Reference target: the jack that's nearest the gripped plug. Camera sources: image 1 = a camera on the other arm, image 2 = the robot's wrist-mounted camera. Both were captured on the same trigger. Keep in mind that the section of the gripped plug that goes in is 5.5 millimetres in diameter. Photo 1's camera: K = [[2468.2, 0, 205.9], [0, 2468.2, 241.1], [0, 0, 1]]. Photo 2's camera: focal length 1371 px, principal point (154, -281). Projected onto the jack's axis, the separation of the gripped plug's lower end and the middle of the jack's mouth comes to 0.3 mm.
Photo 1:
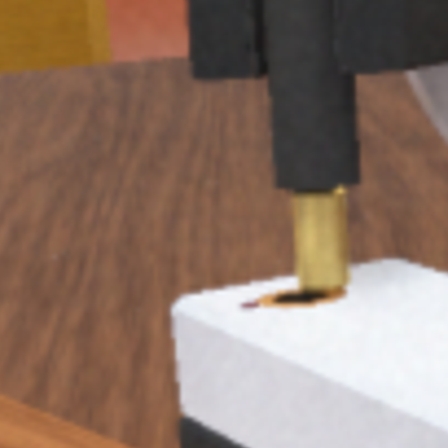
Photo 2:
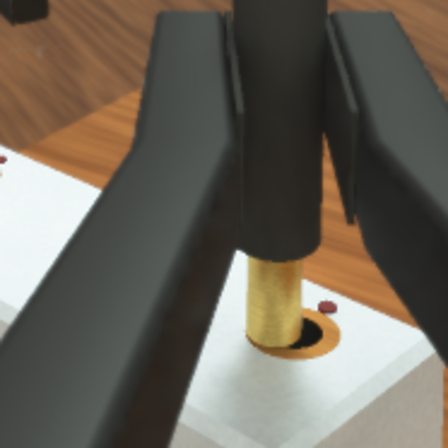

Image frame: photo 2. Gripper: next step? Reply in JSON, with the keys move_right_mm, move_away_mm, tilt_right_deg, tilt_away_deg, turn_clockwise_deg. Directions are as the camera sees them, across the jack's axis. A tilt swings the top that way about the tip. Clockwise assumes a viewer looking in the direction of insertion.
{"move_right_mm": 1.9, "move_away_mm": 1.5, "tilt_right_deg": -1, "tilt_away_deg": 5, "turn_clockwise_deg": 0}
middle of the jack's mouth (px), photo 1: (301, 297)
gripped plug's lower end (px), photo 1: (324, 291)
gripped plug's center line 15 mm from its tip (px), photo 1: (315, 145)
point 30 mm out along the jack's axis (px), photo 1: (275, 5)
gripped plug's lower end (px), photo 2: (273, 336)
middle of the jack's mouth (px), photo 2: (292, 332)
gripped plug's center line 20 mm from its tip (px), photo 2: (277, 150)
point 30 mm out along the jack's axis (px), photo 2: (295, 41)
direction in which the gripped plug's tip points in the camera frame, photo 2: [0.00, 0.98, 0.19]
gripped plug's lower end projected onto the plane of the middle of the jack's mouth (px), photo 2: (273, 339)
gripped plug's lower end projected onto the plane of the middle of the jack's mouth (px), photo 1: (325, 294)
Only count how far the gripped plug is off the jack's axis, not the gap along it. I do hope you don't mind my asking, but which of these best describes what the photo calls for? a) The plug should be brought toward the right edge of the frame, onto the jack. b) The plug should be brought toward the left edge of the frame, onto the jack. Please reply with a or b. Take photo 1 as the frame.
b
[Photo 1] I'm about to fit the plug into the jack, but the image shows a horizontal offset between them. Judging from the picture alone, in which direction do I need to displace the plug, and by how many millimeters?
Left, 2.4 mm.
